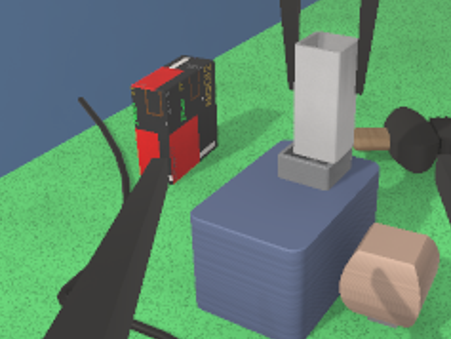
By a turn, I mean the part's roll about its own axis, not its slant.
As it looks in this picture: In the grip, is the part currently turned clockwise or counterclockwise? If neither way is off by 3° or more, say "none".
clockwise
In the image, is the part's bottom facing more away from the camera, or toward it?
away
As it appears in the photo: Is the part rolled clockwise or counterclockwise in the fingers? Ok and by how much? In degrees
clockwise, 21°
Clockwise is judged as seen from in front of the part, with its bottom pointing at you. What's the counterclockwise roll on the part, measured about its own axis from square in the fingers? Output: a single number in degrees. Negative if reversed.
21
